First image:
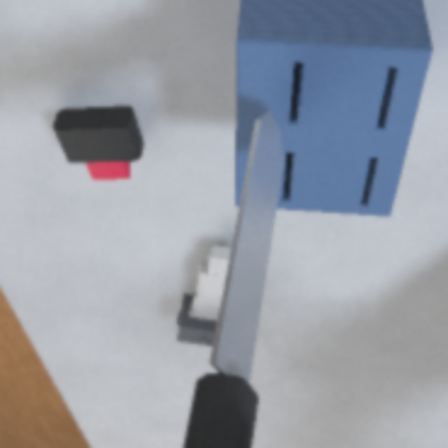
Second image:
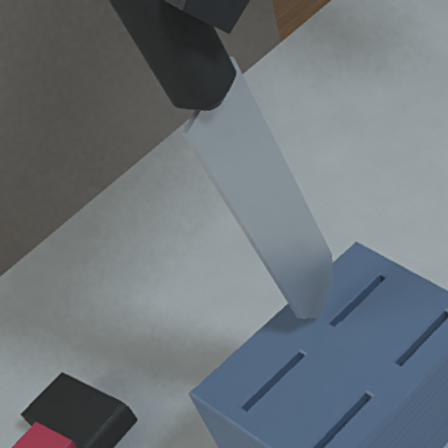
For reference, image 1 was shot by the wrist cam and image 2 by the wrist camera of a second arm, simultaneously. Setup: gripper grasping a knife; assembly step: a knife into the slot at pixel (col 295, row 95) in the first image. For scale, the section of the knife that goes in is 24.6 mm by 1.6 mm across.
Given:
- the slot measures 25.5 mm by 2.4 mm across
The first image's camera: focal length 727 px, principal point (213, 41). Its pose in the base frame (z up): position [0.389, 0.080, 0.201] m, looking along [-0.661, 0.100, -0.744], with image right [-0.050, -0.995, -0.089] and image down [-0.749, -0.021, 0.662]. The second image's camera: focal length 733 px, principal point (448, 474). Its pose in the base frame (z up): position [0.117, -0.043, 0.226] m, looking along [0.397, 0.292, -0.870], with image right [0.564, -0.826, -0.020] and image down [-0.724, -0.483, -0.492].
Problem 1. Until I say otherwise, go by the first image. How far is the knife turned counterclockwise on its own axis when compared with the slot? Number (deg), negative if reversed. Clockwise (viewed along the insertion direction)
17

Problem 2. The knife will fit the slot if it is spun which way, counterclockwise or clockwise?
clockwise

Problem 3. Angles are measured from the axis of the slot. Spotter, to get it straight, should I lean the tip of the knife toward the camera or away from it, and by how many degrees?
Away from the camera, 9°

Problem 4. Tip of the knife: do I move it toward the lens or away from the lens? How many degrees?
Away from the lens, 9°

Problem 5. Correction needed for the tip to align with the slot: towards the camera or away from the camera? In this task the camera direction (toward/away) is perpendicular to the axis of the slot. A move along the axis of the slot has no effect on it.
Towards

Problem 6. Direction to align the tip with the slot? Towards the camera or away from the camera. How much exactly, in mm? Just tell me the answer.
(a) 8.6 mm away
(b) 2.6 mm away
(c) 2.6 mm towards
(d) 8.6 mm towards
d

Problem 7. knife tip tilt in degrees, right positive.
7

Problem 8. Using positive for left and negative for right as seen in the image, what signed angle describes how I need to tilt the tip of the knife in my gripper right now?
7°
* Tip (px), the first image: (274, 120)
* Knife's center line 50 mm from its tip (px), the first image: (246, 281)
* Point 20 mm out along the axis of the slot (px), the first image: (295, 147)
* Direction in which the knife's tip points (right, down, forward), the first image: [0.20, -0.76, 0.61]
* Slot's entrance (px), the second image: (357, 299)
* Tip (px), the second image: (324, 302)
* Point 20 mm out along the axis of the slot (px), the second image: (349, 251)
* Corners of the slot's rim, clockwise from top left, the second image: (328, 322), (379, 273), (385, 276), (334, 325)
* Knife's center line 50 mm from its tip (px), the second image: (255, 178)
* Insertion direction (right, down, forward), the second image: [0.02, 0.49, 0.87]
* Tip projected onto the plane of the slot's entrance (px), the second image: (325, 308)
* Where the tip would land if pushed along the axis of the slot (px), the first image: (274, 114)
